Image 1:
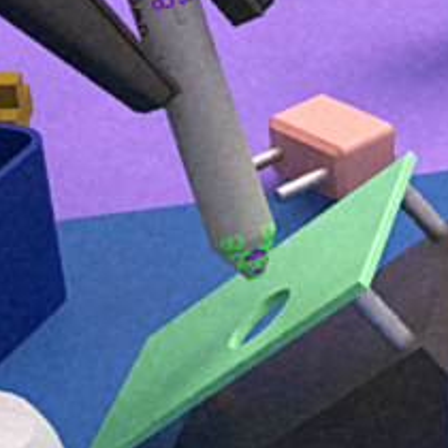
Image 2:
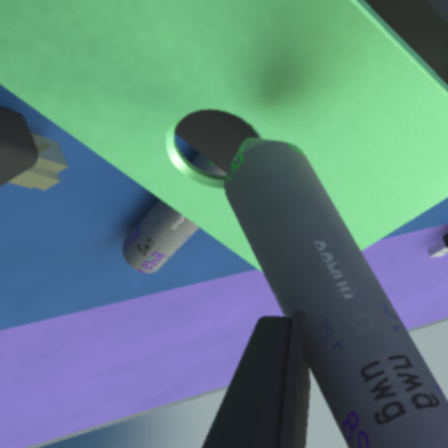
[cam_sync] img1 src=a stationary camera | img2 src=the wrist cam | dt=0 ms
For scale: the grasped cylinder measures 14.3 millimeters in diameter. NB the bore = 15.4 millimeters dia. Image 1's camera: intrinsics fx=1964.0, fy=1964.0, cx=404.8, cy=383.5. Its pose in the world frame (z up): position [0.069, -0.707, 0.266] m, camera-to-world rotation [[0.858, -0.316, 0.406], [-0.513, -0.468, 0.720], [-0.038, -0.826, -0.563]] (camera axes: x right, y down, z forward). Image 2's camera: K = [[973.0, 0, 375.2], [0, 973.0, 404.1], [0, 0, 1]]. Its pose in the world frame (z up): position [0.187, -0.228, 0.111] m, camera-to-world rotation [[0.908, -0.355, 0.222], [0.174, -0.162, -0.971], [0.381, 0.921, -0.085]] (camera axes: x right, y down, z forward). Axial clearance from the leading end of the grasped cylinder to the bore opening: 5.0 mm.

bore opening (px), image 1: (259, 318)
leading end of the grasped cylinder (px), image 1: (256, 277)
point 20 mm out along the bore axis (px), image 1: (194, 250)
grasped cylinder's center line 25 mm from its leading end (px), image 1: (219, 165)
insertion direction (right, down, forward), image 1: [0.65, 0.68, 0.33]
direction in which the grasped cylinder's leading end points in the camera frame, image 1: [0.30, 0.94, 0.17]
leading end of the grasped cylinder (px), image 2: (250, 146)
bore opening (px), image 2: (216, 150)
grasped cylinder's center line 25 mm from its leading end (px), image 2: (303, 246)
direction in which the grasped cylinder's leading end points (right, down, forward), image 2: [-0.39, -0.74, 0.54]
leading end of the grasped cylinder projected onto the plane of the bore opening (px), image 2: (254, 126)
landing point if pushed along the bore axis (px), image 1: (272, 294)
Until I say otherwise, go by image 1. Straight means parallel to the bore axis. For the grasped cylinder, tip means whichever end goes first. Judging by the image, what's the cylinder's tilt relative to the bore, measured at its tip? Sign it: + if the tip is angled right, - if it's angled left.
-25°
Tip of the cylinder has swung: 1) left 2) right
1
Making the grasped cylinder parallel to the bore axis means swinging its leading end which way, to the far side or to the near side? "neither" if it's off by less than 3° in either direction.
far side
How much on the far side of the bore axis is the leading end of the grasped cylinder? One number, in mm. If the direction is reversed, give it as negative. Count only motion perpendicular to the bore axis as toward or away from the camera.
7
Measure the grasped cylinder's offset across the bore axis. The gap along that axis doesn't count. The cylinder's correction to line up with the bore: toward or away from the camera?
Toward
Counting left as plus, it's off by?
-5 mm
